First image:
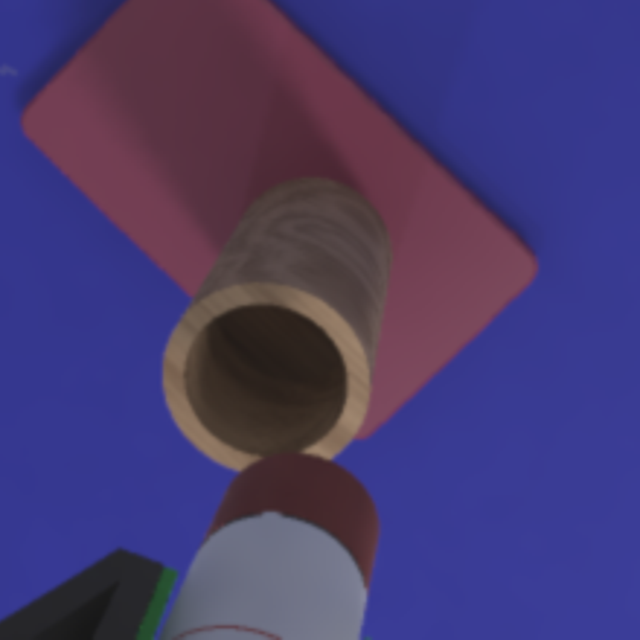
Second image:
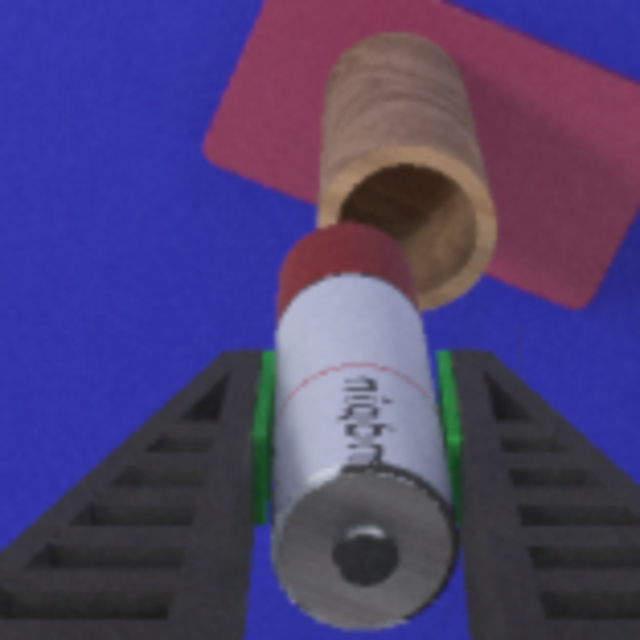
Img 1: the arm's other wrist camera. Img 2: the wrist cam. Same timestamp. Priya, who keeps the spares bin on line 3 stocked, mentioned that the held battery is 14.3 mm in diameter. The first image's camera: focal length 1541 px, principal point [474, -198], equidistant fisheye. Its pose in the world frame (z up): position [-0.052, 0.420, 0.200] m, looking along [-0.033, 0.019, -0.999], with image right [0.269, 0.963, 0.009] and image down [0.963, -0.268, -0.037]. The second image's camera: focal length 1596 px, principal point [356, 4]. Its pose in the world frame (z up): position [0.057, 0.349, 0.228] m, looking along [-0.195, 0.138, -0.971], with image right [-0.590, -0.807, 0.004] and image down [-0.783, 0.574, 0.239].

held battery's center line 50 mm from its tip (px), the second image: [365, 550]
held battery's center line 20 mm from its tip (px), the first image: [266, 625]
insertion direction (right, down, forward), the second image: [0.00, -0.24, 0.97]
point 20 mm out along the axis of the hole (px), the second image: [413, 300]
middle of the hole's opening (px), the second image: [406, 230]
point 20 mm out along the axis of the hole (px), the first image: [238, 453]
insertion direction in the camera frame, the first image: [-0.01, 0.04, 1.00]
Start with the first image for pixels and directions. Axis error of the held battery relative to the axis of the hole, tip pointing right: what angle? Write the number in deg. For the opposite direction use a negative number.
+2
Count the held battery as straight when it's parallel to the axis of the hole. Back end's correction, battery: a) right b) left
a
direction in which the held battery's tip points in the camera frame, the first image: [0.02, 0.04, 1.00]
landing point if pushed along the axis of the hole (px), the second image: [346, 206]
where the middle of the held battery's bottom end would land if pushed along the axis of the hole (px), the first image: [321, 432]
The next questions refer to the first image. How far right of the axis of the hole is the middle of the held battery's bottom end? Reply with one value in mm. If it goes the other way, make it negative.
+7.0
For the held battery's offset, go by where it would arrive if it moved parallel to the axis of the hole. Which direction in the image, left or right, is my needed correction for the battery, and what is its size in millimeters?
Left, 7.0 mm
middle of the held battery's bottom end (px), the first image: [299, 522]
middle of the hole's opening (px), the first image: [265, 381]
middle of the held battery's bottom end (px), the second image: [346, 284]
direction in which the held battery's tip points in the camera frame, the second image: [-0.04, -0.23, 0.97]
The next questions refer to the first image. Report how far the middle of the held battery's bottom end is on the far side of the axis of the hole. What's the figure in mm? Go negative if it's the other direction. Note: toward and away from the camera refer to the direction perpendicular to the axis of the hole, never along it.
+3.6
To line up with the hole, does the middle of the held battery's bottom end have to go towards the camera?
yes
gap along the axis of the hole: 23.0 mm
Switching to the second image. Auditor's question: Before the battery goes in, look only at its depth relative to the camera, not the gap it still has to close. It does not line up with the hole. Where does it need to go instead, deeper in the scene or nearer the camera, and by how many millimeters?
Deeper in the scene, 3.5 mm
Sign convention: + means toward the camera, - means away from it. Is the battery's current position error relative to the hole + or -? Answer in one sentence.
The error is +.
